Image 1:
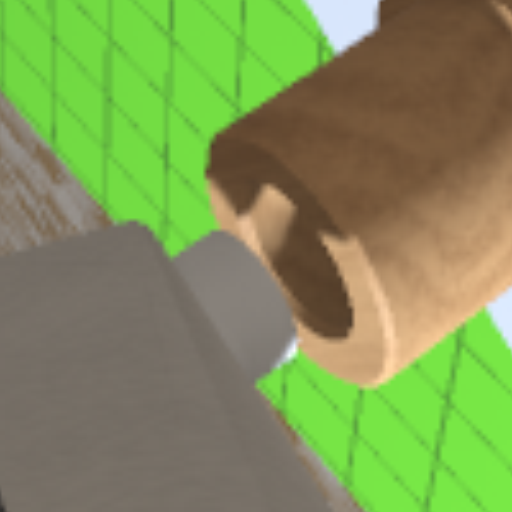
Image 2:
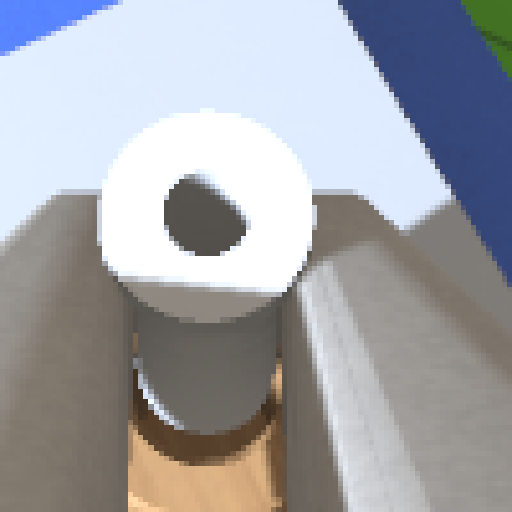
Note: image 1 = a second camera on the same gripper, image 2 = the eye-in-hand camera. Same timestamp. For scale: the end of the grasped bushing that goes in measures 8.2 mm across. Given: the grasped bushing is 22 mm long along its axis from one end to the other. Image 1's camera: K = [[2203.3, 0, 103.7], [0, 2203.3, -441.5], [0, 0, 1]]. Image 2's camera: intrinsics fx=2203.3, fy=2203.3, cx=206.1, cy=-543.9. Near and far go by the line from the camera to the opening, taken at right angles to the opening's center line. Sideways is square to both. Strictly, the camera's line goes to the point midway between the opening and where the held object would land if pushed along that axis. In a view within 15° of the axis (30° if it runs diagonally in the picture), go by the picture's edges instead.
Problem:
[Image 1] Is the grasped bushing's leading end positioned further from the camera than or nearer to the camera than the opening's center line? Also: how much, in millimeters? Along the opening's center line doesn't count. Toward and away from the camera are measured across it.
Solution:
0.3 mm nearer
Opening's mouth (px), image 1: (292, 260)
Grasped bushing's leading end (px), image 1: (251, 293)
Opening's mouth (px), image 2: (206, 375)
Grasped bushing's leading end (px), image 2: (206, 361)
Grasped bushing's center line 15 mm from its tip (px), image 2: (206, 263)
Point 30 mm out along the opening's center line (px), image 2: (206, 167)
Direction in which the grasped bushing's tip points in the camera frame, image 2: [0.00, 0.66, 0.75]
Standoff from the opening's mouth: 3.4 mm
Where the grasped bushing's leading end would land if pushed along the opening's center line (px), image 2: (206, 381)
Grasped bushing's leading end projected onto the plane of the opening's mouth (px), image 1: (295, 262)

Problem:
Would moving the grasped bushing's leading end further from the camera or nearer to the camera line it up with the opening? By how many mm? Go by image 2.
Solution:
0.3 mm further
